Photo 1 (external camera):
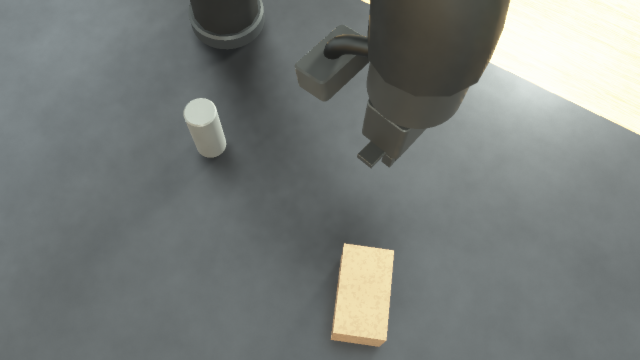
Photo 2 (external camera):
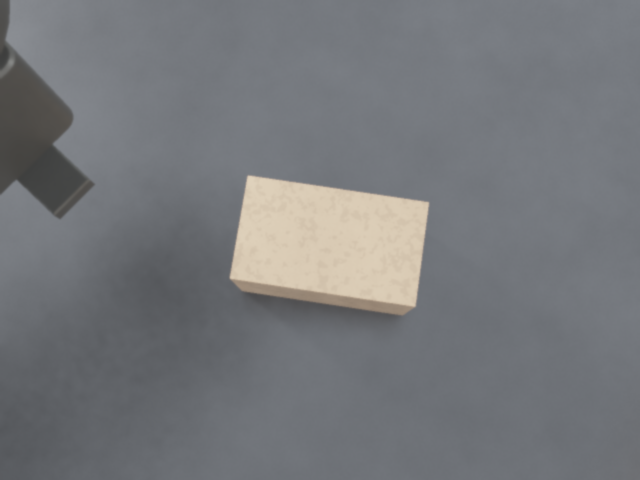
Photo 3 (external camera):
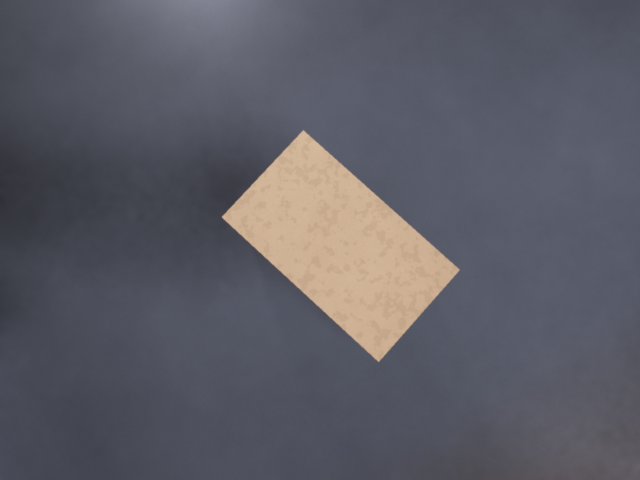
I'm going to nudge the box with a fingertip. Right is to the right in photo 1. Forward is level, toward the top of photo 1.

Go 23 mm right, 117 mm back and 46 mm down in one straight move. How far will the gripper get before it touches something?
All the way
